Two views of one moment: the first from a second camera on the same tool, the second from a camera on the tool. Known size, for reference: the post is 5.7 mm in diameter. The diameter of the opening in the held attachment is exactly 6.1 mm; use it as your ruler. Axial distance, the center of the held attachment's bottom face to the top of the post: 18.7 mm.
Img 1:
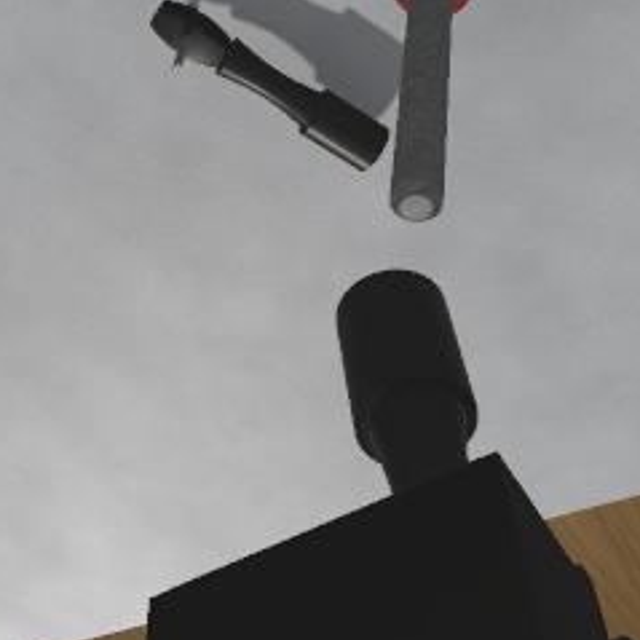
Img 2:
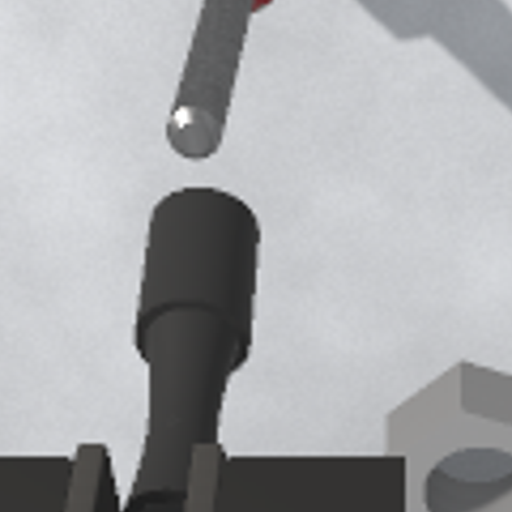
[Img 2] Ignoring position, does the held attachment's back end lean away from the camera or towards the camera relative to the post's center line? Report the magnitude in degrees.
Away, 13°

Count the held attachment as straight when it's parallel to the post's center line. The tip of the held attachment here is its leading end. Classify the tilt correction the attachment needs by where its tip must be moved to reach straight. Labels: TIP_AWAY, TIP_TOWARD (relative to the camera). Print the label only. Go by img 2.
TIP_AWAY

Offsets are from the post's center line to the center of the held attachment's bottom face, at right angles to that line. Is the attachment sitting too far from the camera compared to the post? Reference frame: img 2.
No

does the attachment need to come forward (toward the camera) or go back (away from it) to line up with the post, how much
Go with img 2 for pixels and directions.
back, 1.0 mm

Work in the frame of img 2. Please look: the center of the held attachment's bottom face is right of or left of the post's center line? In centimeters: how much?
Right, 0.32 cm

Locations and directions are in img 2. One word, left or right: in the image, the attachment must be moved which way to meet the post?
left

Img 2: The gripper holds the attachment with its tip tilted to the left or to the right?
The tip is tilted to the left.

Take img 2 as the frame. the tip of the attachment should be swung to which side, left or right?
right
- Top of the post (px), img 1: (415, 208)
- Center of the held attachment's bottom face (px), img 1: (390, 312)
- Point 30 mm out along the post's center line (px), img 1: (400, 430)
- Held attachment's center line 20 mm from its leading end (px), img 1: (427, 469)
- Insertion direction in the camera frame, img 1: [0.08, -0.67, 0.74]
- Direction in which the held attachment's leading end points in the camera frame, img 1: [-0.12, -0.58, 0.81]
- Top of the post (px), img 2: (192, 138)
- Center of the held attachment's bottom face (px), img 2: (205, 227)
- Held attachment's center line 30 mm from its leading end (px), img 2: (177, 475)
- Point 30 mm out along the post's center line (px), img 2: (153, 289)
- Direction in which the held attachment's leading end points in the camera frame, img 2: [0.00, -0.80, 0.60]
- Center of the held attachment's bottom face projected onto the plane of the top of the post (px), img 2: (225, 138)
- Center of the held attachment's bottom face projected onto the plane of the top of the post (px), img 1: (401, 185)

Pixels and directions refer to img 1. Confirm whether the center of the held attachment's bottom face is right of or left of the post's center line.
Left

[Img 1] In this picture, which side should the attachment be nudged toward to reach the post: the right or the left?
It should be nudged toward the right.
